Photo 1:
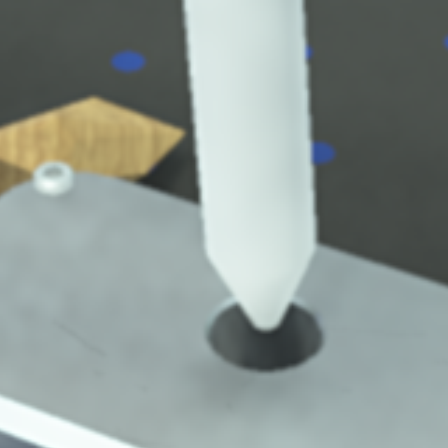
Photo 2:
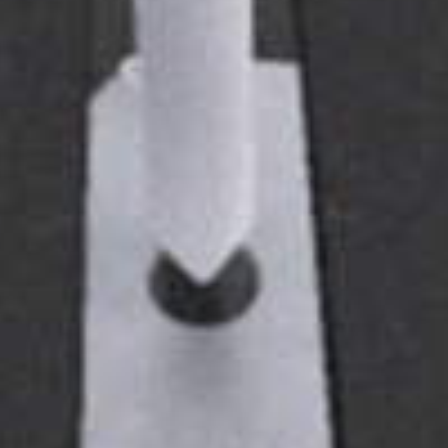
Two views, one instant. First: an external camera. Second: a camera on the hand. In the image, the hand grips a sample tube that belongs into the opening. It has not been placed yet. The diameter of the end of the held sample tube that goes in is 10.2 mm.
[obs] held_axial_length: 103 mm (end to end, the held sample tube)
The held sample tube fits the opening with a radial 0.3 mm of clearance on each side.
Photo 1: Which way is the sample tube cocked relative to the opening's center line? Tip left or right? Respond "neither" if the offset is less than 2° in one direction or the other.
right
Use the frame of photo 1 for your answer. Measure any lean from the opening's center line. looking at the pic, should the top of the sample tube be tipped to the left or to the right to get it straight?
right
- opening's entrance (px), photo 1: [265, 330]
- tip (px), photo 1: [266, 320]
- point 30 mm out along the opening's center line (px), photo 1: [269, 74]
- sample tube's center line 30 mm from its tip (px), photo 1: [247, 58]
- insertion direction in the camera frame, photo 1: [0.02, 0.81, 0.58]
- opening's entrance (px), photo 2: [204, 277]
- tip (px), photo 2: [202, 270]
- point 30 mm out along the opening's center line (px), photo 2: [197, 60]
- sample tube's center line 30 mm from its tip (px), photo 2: [195, 69]
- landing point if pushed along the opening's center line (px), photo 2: [202, 277]
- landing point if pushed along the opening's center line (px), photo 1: [266, 329]
